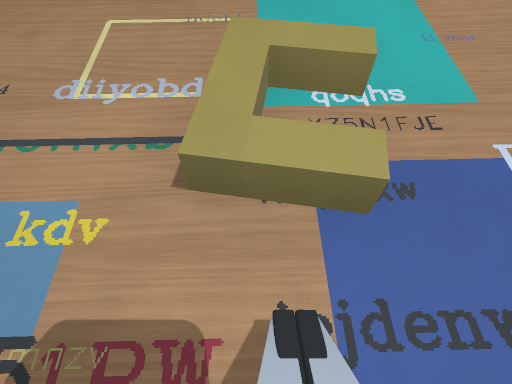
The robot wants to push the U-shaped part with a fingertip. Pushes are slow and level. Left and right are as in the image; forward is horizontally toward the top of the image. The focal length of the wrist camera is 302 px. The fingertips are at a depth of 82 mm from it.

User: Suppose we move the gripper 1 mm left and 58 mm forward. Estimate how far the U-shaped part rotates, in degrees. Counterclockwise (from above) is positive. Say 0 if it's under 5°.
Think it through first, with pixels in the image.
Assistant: The push goes from (293, 321) to (280, 156).
In the image, it goes mostly up.
The center of mass is at (277, 100).
The push's line passes through the center of mass.
Pushing up, through the center of mass, slides it with almost no turn.
Answer: 0
